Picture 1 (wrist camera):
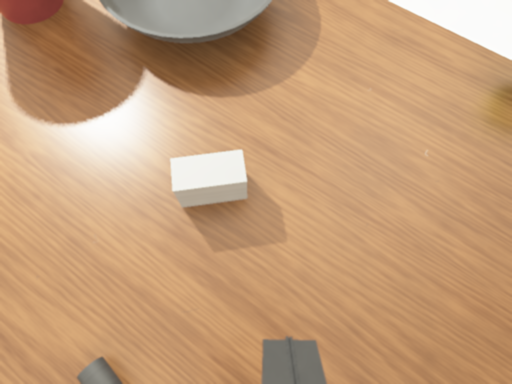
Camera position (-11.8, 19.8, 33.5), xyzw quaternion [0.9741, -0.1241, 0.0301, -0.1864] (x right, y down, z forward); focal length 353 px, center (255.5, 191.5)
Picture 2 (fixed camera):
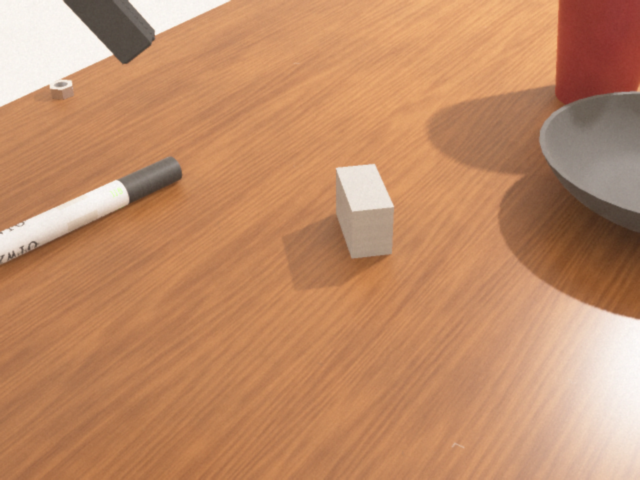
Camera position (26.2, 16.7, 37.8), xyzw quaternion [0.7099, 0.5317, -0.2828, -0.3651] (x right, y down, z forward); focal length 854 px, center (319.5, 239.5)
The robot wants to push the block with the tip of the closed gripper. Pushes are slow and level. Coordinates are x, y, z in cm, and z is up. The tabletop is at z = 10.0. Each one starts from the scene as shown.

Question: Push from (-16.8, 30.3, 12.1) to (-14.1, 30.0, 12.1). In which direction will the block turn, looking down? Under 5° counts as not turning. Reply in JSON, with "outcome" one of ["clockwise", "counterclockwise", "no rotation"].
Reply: {"outcome": "no rotation"}

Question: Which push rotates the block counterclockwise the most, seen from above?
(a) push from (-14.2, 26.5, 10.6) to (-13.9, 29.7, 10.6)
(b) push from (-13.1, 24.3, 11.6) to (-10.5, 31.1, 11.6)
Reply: (b)

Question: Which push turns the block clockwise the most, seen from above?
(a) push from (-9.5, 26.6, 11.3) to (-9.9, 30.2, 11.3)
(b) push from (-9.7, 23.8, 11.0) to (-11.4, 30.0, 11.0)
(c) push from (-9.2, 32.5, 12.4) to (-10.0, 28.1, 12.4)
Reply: (c)
